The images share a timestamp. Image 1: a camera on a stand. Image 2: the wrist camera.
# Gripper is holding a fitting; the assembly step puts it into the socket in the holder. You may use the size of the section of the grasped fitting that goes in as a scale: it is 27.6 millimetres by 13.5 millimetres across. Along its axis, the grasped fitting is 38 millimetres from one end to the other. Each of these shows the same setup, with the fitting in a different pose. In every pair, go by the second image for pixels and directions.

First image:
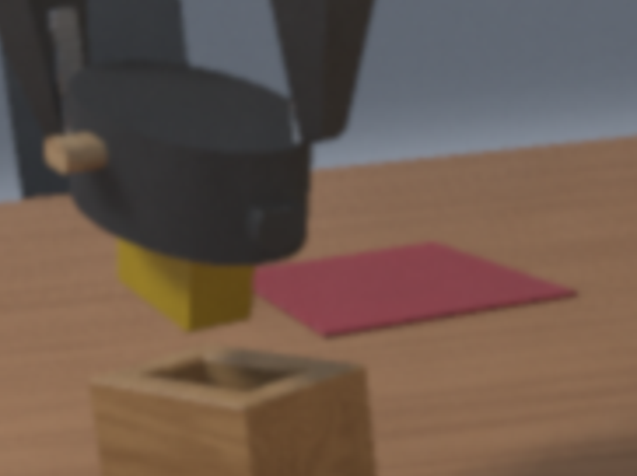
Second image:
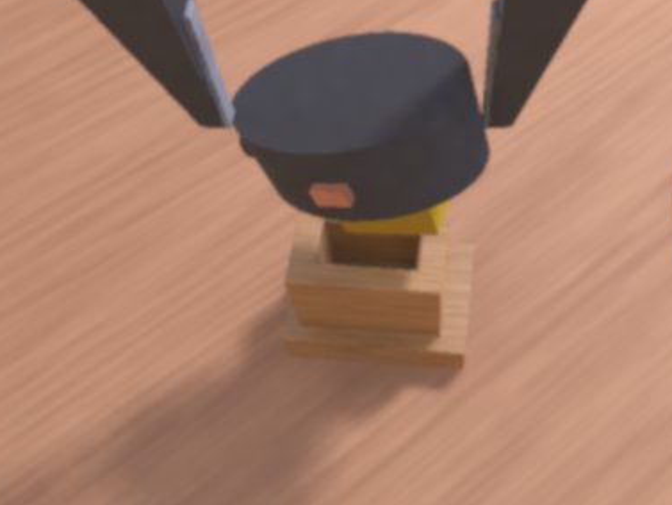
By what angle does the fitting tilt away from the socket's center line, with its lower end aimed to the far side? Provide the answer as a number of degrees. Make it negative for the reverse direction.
-6

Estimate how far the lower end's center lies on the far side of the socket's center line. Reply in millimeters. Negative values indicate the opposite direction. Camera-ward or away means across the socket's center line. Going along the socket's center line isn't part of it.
-2

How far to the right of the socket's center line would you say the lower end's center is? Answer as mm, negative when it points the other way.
9

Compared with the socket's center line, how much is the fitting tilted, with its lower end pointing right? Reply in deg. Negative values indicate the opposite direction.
15

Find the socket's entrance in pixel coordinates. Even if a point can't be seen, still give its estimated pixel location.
(368,243)

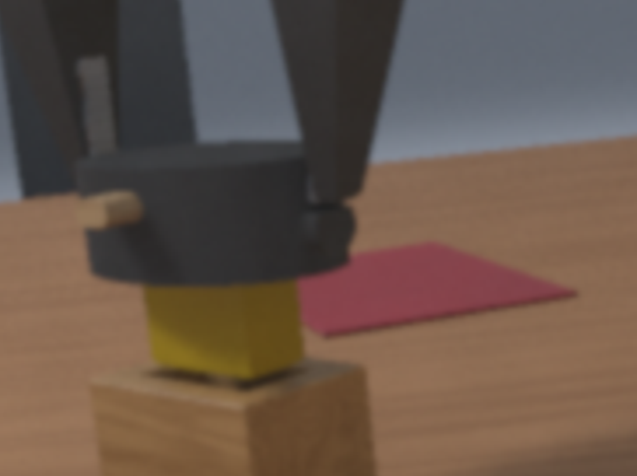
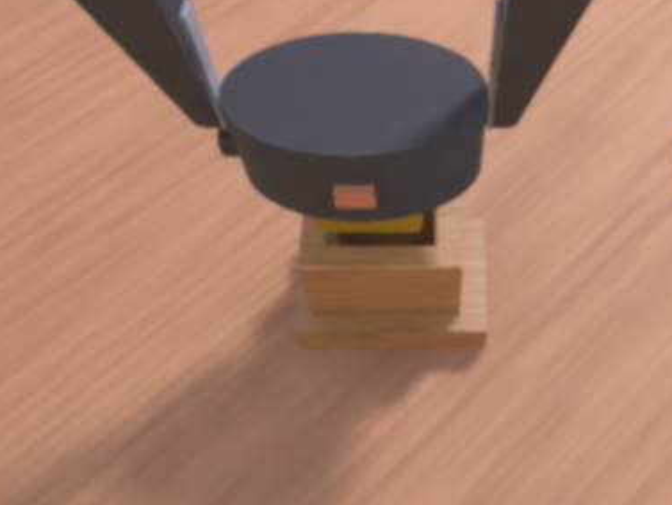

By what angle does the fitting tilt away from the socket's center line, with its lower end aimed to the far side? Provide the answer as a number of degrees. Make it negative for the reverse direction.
0

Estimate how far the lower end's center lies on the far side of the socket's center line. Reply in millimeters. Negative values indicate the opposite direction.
2

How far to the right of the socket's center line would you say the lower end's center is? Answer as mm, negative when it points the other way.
-3

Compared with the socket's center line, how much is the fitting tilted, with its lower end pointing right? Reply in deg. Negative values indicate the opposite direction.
0

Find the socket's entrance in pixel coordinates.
(381,222)

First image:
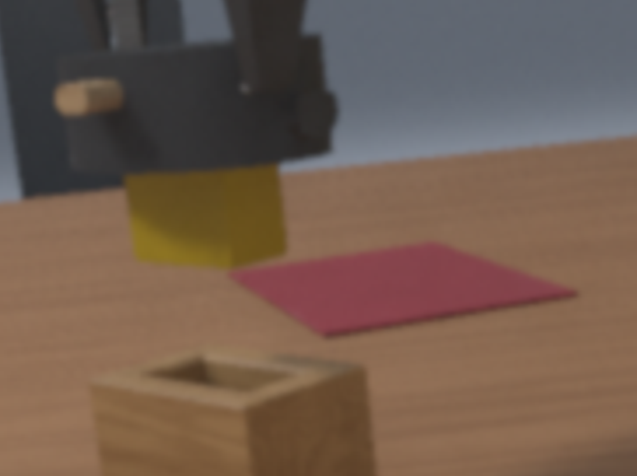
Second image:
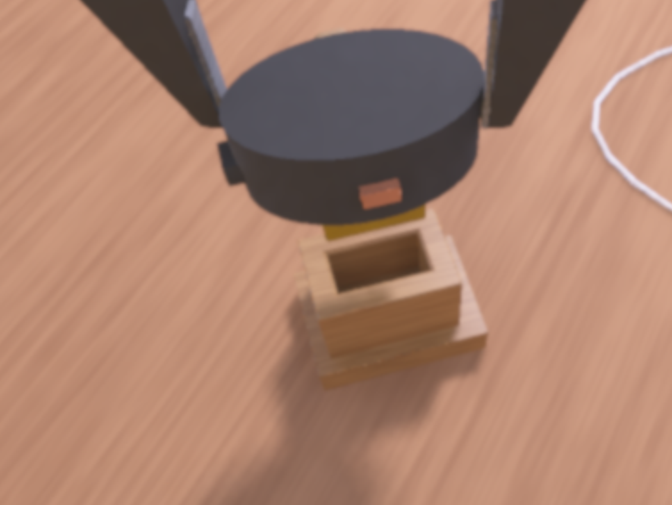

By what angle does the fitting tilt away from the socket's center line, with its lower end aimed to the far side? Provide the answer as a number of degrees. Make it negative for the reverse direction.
0

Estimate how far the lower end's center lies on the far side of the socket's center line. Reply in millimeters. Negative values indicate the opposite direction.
0

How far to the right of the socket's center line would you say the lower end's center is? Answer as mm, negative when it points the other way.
0

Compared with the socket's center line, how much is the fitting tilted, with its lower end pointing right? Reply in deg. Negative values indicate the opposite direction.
0

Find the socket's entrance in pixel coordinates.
(378,260)
